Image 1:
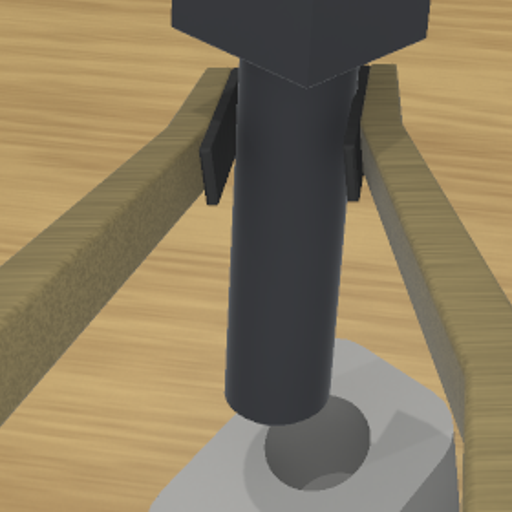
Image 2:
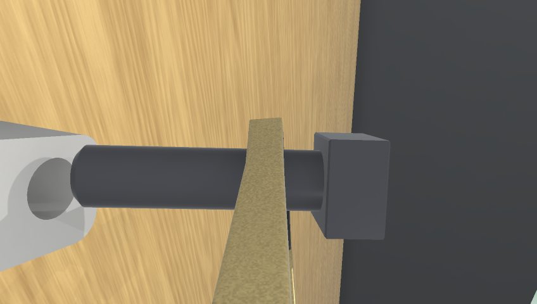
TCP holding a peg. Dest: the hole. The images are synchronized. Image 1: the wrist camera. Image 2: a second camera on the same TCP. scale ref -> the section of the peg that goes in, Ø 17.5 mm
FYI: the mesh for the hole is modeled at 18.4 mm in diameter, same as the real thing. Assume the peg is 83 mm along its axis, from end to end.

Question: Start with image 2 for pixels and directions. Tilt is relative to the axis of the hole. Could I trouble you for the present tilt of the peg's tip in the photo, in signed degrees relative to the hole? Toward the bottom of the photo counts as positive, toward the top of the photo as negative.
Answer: +11.1°

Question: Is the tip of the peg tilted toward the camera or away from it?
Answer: toward

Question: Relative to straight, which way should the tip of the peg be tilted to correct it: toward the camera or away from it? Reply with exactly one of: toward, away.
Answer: away

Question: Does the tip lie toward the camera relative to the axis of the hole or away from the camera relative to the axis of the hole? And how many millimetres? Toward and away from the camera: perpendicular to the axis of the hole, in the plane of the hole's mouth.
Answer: toward, 3.5 mm

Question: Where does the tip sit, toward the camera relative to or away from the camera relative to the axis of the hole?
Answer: toward

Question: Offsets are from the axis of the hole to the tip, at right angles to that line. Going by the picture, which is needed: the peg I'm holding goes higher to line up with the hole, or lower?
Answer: lower

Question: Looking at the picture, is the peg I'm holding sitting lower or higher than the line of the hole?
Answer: higher
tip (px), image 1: [277, 399]
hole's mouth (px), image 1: [317, 441]
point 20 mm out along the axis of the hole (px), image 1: [303, 380]
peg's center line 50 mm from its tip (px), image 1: [294, 138]
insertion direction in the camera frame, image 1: [0.01, 0.70, 0.71]
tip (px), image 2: [80, 175]
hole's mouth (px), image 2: [53, 188]
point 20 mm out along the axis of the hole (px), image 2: [110, 201]
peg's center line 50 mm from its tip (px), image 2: [259, 179]
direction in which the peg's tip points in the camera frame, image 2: [-1.00, -0.02, -0.05]
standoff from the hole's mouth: 10.7 mm
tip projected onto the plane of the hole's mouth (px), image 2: [49, 169]
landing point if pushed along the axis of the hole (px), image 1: [285, 431]
